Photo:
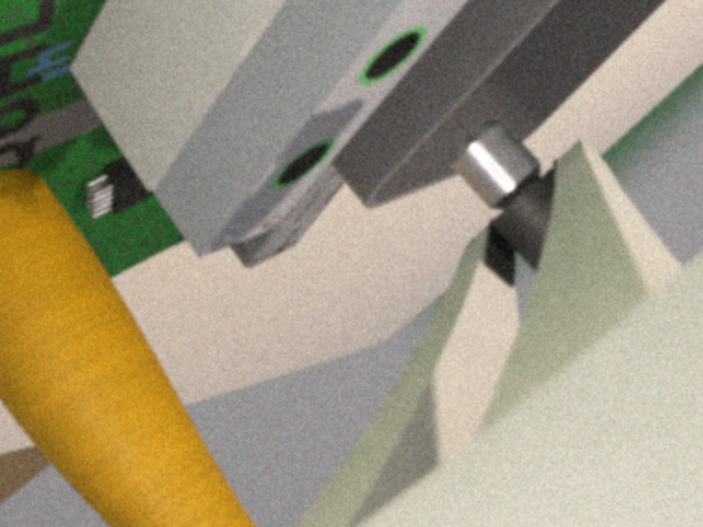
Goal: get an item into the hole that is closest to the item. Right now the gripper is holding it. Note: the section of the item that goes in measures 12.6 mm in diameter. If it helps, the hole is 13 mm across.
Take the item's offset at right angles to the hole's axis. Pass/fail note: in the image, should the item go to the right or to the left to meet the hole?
To the left

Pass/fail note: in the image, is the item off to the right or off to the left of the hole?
Off to the right

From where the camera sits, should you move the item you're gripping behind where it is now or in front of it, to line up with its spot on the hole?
In front

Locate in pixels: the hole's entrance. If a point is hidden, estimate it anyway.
(392, 56)

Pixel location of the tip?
(471, 136)

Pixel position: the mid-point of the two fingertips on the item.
(534, 201)

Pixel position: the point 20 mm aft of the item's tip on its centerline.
(544, 218)

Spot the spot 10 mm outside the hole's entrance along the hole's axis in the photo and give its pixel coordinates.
(427, 96)

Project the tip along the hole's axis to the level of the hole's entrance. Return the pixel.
(402, 56)
